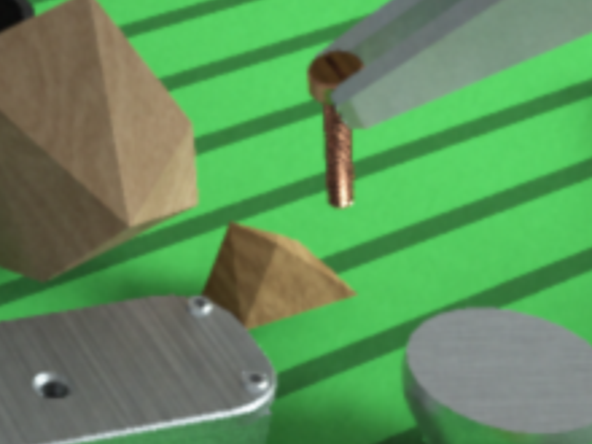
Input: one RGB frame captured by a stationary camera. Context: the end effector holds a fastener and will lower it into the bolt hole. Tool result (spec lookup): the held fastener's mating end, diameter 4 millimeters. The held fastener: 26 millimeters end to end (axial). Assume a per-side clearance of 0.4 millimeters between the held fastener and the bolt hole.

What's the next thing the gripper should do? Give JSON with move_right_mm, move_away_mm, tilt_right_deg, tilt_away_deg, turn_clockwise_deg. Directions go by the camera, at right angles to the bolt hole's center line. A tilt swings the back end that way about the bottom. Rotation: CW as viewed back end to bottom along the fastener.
{"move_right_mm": -37.0, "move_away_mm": -13.7, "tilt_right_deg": 11, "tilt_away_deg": 15, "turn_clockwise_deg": 0}

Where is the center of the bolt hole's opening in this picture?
[53, 385]

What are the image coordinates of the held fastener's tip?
[340, 199]

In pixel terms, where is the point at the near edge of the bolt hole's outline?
[51, 395]

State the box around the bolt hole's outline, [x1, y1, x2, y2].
[38, 376, 69, 395]

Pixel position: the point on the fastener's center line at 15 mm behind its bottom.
[337, 124]

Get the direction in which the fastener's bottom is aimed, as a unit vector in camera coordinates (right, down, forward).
[0.22, 0.59, 0.78]

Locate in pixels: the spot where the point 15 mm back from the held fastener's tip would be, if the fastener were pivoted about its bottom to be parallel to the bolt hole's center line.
[360, 109]

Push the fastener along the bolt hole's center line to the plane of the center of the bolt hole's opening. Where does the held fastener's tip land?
[301, 372]
